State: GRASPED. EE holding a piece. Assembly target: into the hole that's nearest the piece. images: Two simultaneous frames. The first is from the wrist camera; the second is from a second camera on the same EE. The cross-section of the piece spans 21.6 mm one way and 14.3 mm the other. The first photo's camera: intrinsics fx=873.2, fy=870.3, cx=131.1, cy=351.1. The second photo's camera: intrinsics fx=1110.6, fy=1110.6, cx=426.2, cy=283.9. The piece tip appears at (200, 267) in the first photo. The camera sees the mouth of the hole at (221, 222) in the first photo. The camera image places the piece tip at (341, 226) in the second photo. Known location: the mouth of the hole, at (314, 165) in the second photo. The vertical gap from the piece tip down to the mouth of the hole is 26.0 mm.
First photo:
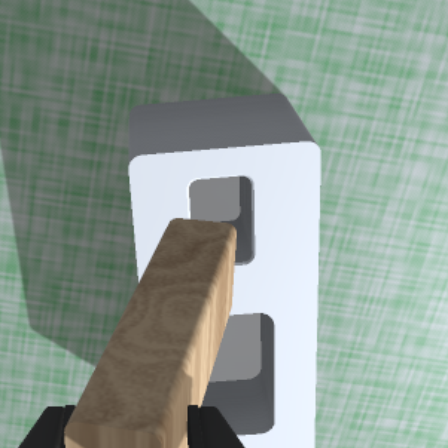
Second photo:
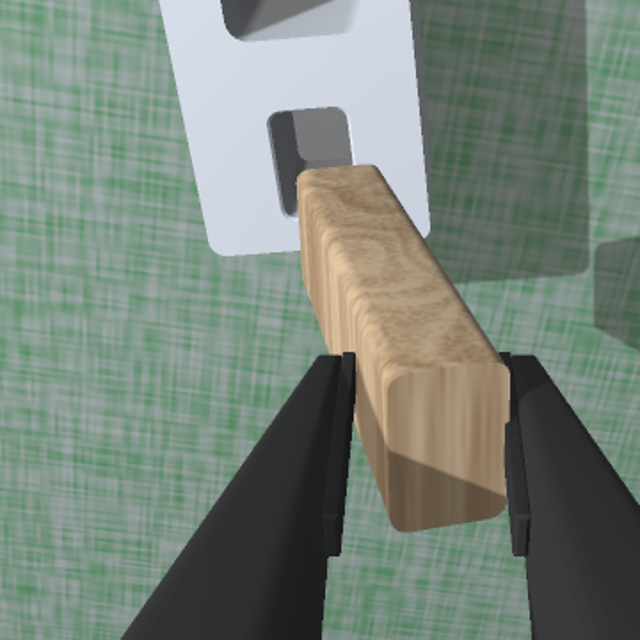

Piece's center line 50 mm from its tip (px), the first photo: (145, 405)
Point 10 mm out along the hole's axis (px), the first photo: (225, 238)
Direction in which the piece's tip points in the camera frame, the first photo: [0.25, -0.54, 0.81]
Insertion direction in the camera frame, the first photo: [0.00, -0.49, 0.87]
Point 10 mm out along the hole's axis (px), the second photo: (309, 187)
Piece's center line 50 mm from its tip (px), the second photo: (409, 367)
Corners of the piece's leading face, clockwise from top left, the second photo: (295, 170), (380, 162), (383, 279), (303, 288)
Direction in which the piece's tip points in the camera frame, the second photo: [-0.25, -0.41, 0.88]
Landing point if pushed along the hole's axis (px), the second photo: (350, 165)
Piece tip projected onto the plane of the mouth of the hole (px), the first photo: (193, 222)
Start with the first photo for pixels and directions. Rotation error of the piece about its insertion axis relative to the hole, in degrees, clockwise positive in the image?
+5
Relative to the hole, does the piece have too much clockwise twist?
Yes.
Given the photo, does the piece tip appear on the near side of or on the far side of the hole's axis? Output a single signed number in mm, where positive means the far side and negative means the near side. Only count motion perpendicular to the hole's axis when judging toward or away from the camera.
-1.6
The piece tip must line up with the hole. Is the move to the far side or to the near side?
Far side
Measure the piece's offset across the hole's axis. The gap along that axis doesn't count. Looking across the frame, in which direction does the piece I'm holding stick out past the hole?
To the left.
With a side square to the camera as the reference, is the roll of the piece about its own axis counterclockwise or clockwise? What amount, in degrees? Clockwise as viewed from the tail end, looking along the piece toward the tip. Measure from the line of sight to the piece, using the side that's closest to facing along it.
Counterclockwise, 17°
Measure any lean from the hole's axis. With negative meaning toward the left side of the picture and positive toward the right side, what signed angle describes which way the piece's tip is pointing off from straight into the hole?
+15°
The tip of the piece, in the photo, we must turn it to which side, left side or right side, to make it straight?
left
